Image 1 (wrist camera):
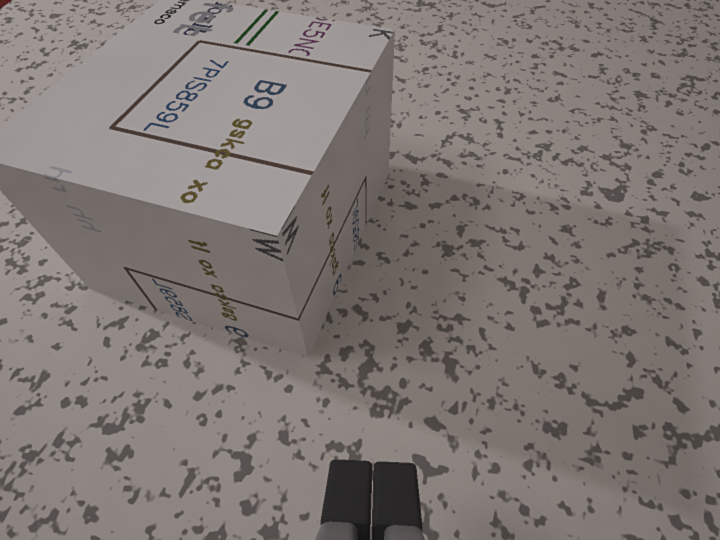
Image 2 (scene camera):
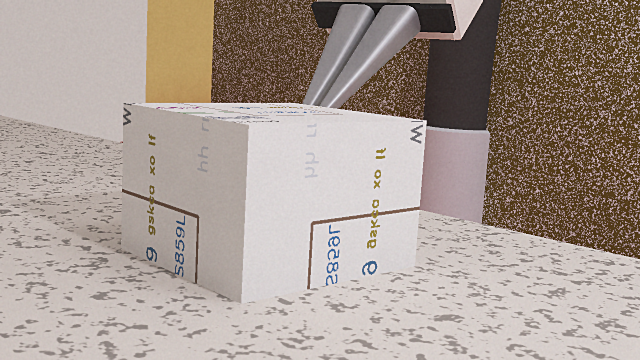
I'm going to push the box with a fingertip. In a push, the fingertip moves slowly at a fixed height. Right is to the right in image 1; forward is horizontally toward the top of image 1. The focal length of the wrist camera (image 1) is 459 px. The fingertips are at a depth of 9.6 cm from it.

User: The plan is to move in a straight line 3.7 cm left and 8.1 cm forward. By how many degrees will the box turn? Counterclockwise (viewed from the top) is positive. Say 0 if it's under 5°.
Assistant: 0

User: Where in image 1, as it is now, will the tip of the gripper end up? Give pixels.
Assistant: [250, 198]

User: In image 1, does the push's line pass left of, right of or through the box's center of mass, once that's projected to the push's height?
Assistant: Through it

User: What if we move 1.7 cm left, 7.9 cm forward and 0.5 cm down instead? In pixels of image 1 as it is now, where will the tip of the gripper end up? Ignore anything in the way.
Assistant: [315, 213]

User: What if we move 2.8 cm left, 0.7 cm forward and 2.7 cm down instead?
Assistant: [265, 471]

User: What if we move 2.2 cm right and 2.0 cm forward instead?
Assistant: [465, 382]

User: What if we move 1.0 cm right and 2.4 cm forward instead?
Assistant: [411, 366]

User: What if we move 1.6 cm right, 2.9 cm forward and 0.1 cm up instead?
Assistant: [436, 347]

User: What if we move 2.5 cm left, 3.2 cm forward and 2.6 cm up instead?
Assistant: [247, 280]

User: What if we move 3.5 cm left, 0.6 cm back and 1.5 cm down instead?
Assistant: [221, 517]
